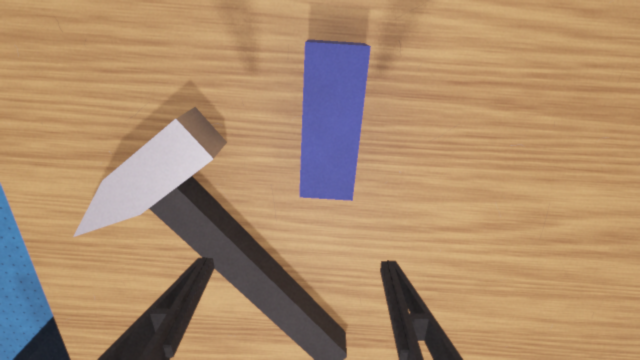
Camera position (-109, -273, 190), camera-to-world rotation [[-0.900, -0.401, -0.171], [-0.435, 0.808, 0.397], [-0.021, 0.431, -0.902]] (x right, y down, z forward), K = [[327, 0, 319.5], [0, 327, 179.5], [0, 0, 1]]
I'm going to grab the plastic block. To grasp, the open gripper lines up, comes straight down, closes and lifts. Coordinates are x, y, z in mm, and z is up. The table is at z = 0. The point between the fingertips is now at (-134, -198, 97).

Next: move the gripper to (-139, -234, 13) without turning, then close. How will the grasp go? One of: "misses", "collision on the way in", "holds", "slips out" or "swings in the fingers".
holds

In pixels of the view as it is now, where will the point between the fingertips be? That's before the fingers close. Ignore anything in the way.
(345, 121)

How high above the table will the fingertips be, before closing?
13 mm
